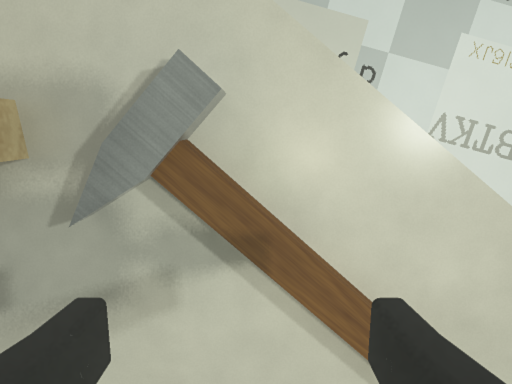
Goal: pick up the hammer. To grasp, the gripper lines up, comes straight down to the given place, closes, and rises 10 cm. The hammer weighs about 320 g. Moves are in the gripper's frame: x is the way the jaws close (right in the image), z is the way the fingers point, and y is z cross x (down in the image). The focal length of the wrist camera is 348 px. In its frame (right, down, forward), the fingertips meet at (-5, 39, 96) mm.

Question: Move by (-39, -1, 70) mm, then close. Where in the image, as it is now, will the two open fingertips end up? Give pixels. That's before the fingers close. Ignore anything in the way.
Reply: (86, 244) and (239, 244)

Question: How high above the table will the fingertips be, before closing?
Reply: 13 mm

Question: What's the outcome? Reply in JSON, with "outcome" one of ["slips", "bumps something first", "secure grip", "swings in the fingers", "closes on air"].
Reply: {"outcome": "bumps something first"}

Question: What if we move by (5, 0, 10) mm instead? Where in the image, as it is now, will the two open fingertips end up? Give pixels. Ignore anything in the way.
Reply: (138, 312) and (375, 312)

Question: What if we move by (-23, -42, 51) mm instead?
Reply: (97, 162) and (278, 162)

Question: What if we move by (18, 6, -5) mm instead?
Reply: (171, 362) and (442, 362)
